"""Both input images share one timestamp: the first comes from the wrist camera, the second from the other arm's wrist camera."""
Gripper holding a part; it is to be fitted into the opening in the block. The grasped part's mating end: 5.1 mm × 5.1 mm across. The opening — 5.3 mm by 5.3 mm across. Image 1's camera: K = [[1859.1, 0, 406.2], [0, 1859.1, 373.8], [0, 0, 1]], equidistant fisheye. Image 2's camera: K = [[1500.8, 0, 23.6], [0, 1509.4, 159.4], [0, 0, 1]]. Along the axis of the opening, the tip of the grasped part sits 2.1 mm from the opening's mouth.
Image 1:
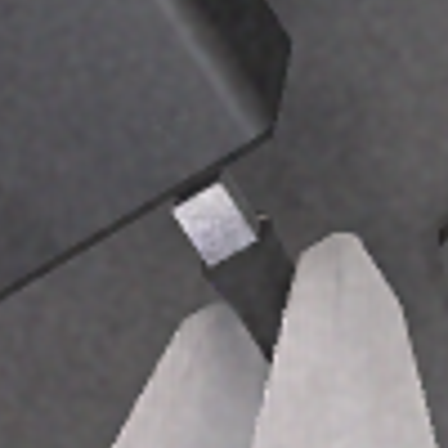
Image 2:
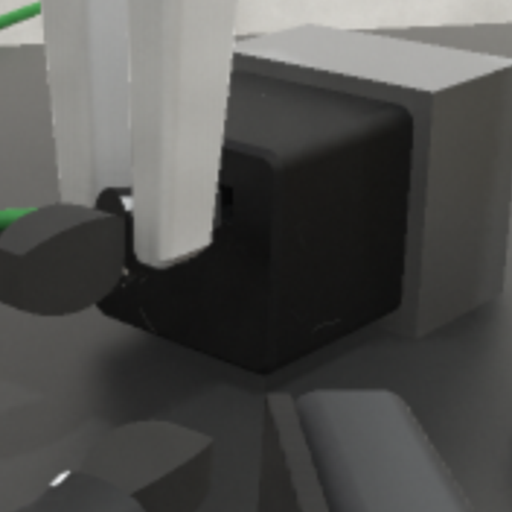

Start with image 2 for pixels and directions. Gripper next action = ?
It's lined up and straight, so slide it straight in.
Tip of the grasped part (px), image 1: (198, 187)
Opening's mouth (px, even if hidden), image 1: (185, 168)
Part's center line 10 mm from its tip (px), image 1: (257, 277)
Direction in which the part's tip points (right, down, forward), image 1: [-0.51, -0.79, -0.34]
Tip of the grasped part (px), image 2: (207, 204)
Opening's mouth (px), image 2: (217, 201)
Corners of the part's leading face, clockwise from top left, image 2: (194, 183), (222, 191), (221, 225), (193, 217)
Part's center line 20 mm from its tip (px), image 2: (112, 239)
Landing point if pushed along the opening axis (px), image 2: (217, 201)
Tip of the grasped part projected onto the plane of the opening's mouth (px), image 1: (185, 168)

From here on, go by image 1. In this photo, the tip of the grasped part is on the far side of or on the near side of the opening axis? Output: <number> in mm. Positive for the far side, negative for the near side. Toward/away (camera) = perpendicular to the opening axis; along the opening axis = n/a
-0.1
